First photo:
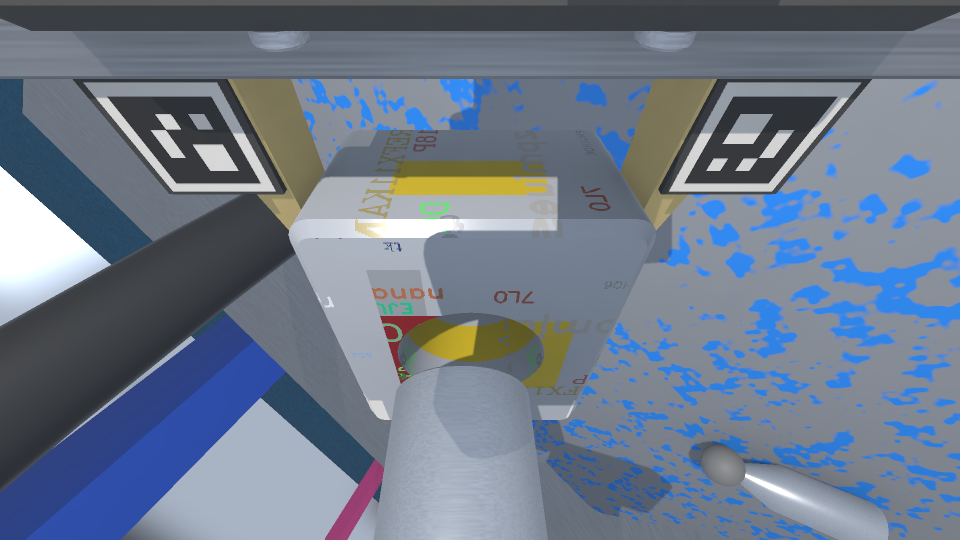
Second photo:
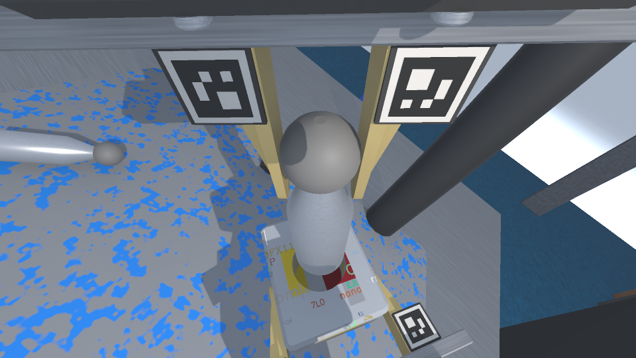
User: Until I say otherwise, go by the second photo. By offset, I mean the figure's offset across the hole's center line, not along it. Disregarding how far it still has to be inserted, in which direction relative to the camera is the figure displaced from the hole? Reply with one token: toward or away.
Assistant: away
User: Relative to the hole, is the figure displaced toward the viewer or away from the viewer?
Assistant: Away from the viewer
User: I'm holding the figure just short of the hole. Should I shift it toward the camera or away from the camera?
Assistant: I should shift it toward the camera.
